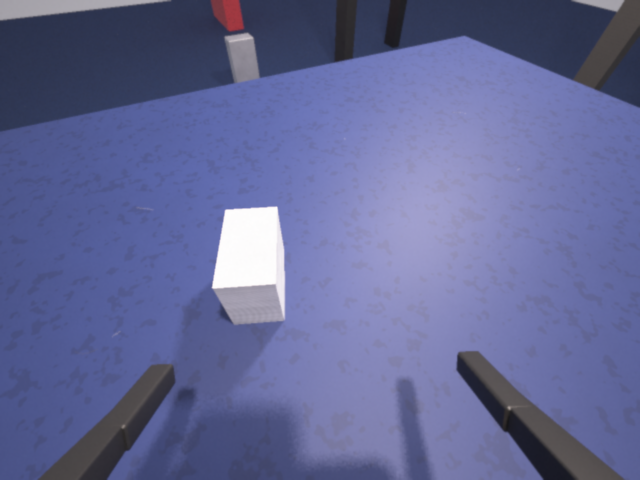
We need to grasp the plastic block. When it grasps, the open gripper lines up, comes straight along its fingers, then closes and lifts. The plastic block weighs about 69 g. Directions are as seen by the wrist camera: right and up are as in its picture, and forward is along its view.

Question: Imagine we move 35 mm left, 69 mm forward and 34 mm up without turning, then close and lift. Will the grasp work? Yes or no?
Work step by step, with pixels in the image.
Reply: Open fingertips: [174, 264] and [345, 258]
Their height above the table: 28 mm
Way in: clear.
The fingers overlap it by 31 mm from their tips.
Width at the pads: 31 mm
Once gripped, the pads press on it head-on.
Weight: about 69 g
Center of mass: [255, 265]
The pads can hold that.
Answer: Yes
